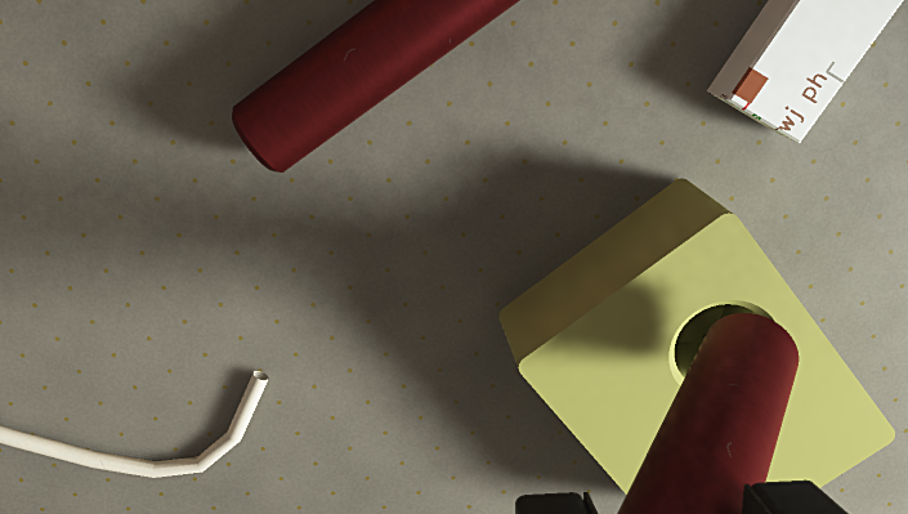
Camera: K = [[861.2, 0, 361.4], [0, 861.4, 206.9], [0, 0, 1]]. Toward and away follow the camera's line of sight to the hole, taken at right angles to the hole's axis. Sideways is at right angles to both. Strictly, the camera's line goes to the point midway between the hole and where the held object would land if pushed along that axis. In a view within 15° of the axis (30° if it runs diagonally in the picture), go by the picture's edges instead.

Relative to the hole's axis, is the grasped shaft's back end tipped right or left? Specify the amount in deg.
26° left
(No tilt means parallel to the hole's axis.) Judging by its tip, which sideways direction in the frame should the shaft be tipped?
Left
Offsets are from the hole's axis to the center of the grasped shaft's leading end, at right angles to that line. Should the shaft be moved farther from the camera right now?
Yes
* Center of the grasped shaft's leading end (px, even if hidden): (751, 350)
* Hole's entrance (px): (725, 351)
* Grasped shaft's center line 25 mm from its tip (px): (727, 412)
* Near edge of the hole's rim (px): (695, 320)
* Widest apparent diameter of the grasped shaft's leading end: 81 px
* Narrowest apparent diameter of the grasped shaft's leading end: 64 px
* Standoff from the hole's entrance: 8.6 mm
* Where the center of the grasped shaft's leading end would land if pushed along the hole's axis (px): (733, 331)
